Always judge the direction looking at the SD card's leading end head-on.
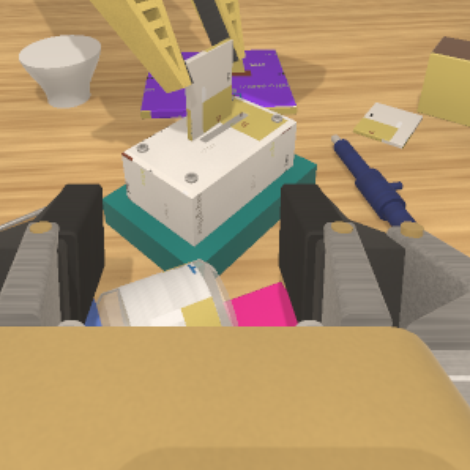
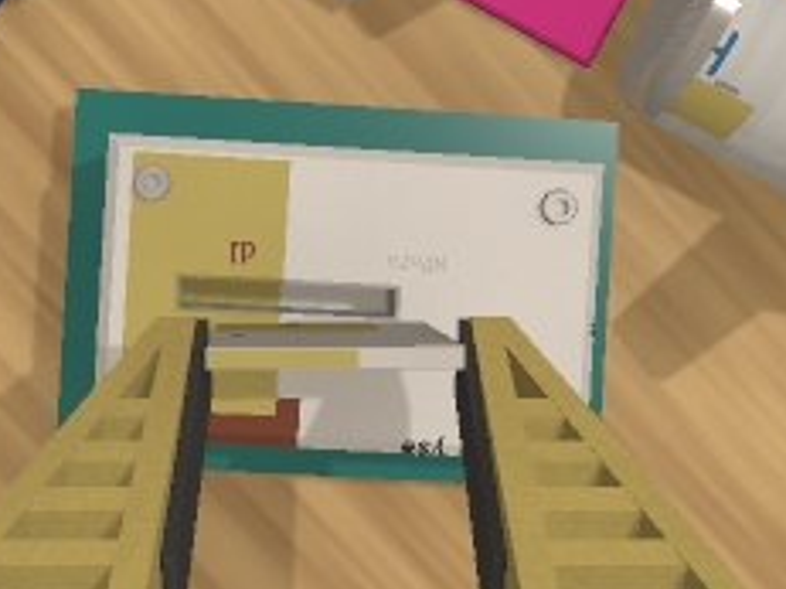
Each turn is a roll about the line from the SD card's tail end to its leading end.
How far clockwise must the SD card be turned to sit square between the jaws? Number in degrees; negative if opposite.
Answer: 0.0
